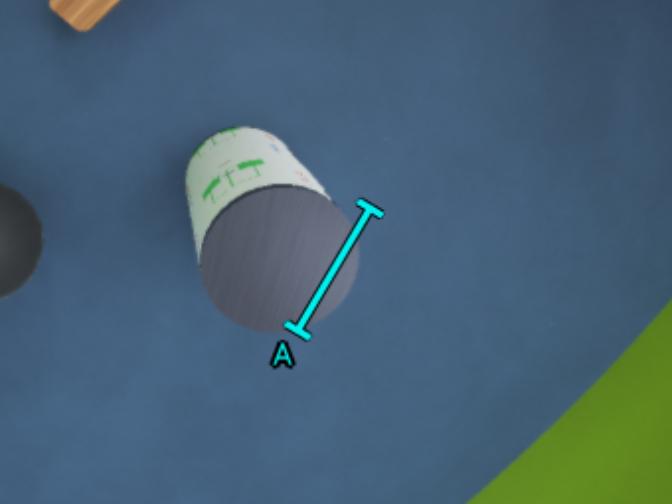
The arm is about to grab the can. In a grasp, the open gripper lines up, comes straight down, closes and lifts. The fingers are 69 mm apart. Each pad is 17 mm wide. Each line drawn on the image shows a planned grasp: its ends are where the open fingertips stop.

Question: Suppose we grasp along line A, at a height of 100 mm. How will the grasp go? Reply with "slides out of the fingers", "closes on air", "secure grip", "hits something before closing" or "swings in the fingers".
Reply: slides out of the fingers
